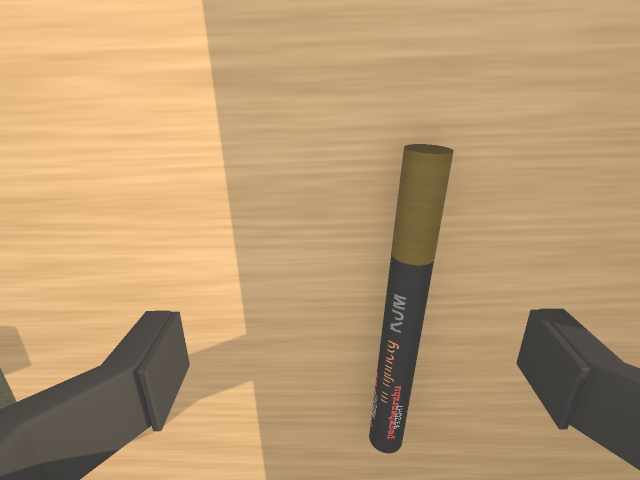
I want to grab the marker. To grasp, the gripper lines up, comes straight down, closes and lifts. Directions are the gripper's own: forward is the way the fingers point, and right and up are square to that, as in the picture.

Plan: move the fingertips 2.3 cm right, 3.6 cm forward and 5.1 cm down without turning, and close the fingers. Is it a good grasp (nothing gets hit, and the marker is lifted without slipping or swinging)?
Yes.
